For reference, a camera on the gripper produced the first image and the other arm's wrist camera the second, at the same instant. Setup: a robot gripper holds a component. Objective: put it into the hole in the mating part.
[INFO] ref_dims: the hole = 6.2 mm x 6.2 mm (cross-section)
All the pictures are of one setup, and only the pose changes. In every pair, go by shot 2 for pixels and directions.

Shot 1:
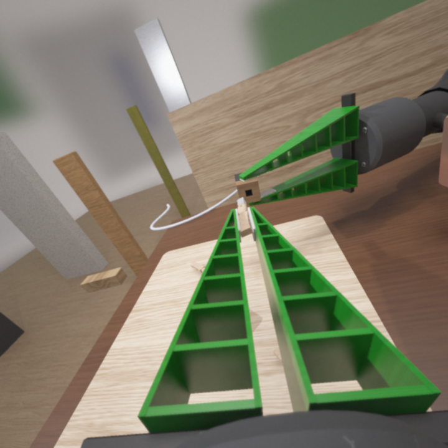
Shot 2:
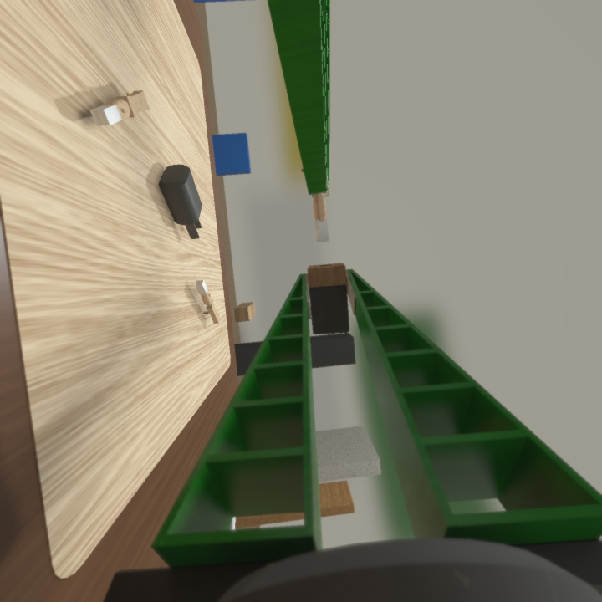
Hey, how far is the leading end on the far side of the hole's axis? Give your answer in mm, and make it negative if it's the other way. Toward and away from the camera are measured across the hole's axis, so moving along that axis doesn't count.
7.9
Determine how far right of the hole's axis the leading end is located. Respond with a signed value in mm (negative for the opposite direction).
-0.7
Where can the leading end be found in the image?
(322, 241)
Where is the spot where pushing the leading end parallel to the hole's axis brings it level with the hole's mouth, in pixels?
(324, 264)
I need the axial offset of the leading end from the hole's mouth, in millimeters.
12.9

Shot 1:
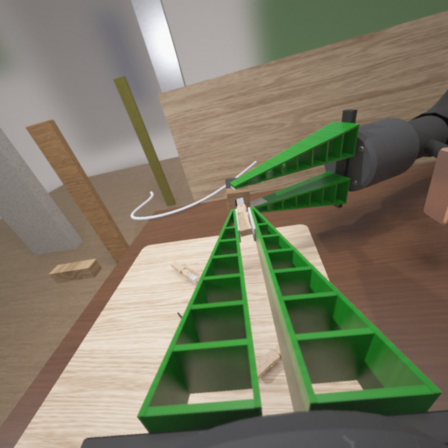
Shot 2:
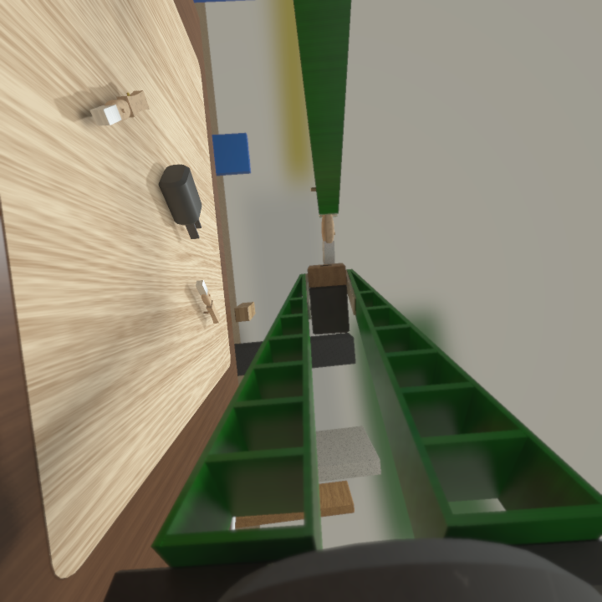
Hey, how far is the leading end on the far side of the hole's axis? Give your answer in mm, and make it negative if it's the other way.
-1.3
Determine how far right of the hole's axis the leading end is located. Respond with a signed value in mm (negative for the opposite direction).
1.6
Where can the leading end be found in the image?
(328, 263)
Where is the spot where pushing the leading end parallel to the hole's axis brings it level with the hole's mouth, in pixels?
(329, 265)
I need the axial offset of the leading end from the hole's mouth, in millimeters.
0.8
